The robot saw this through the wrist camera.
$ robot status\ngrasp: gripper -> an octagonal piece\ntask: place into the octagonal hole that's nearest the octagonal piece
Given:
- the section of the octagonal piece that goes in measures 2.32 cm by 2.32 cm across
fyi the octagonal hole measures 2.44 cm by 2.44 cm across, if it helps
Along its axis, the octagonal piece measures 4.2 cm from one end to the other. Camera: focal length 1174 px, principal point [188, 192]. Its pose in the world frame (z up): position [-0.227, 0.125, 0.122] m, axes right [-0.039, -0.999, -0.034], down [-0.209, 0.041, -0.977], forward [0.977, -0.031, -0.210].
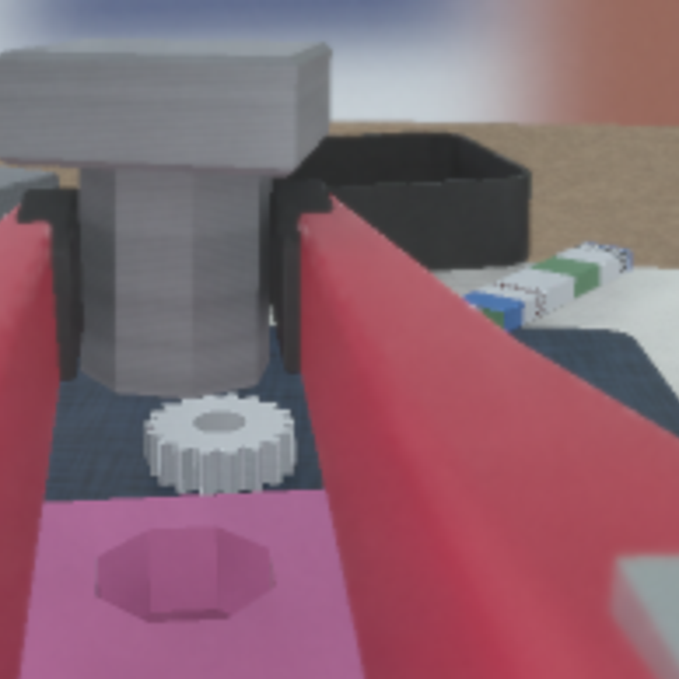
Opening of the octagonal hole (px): [184, 570]
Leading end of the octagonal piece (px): [176, 366]
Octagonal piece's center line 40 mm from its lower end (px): [177, 62]
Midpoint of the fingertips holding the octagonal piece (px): [175, 242]
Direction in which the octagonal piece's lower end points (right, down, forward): [-0.01, 0.98, 0.18]
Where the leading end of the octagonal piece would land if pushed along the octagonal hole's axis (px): [183, 571]
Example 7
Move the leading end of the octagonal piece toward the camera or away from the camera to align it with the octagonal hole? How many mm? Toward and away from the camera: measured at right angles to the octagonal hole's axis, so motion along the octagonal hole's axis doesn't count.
Away, 0.2 mm
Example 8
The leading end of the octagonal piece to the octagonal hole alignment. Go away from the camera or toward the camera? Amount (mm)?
Away, 0.2 mm
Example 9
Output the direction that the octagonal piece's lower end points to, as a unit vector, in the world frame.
[-0.03, 0.04, -1.00]
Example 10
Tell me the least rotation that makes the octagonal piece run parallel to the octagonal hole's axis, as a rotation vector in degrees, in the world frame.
[-2, -2, 0]
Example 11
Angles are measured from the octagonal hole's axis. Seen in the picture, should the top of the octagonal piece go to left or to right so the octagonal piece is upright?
left
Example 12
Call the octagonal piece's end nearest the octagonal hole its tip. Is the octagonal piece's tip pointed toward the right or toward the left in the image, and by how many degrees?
Toward the left, 2°
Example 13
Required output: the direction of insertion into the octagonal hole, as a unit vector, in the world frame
[0.00, 0.00, -1.00]
